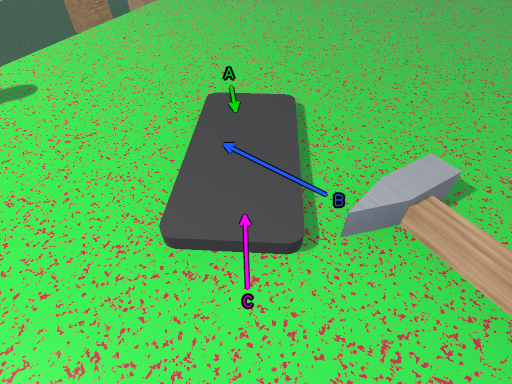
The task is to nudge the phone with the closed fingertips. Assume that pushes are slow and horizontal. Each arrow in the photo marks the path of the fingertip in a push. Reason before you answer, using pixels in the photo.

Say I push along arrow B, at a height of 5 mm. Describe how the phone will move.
Center of mass: (243, 152)
Path: (325, 194) to (224, 144)
Looking along the push, its line passes 2 mm left of the center of mass.
The fingertip meets that side 35° from head-on, so it slides along it, and the force ends up left of the center of mass.
That turns it clockwise.
Answer: It slides, and turns clockwise by about 10° (seen from above).
